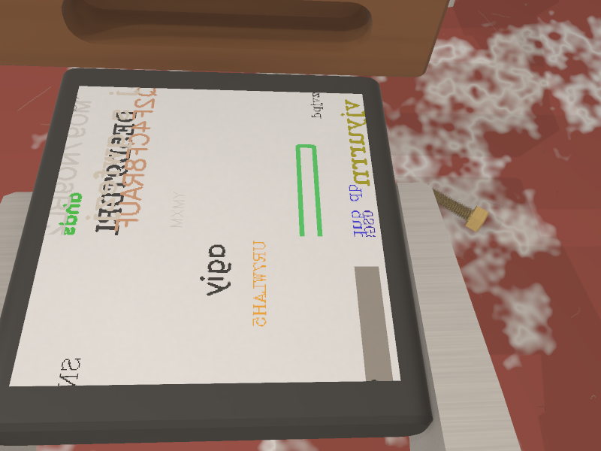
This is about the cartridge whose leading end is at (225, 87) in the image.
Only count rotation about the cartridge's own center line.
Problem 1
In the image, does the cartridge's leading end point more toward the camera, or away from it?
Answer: Away
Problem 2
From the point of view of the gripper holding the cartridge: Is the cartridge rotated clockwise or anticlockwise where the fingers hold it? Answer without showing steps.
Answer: Clockwise
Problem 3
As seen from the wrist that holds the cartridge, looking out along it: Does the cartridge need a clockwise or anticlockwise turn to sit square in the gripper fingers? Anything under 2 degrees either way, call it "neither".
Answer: Anticlockwise
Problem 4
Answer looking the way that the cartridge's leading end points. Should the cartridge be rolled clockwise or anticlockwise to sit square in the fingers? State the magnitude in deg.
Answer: Anticlockwise, 4 degrees
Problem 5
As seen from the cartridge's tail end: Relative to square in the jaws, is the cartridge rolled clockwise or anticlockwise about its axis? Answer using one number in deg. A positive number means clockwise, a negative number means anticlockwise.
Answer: 4
